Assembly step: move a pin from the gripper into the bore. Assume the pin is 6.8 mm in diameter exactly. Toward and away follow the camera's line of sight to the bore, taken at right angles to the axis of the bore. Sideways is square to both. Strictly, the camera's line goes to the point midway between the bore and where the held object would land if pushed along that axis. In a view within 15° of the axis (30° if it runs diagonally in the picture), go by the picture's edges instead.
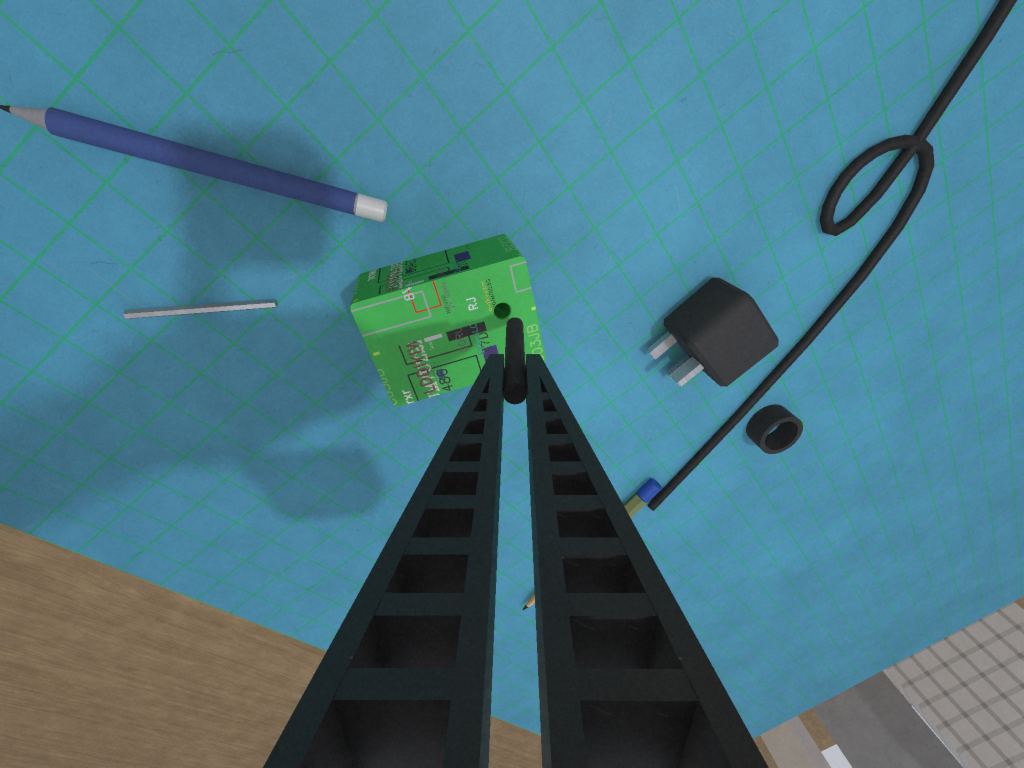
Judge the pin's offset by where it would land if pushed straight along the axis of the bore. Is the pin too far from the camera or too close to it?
Too far from the camera, by 1.5 mm.
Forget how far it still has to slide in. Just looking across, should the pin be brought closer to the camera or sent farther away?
closer
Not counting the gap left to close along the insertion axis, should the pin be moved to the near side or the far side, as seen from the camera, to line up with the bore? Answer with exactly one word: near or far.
near
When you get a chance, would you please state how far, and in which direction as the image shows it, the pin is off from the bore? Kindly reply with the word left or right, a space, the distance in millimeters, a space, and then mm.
right 2.0 mm
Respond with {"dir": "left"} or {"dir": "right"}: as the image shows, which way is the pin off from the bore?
{"dir": "right"}
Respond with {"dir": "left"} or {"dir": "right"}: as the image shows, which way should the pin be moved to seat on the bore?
{"dir": "left"}
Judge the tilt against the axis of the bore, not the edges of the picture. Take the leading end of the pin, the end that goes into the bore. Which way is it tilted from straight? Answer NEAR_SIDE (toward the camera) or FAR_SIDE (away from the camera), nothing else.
FAR_SIDE
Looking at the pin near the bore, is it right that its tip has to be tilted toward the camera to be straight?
Yes
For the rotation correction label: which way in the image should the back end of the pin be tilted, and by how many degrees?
Right, 8°
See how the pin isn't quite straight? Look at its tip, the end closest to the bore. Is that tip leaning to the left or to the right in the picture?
Right
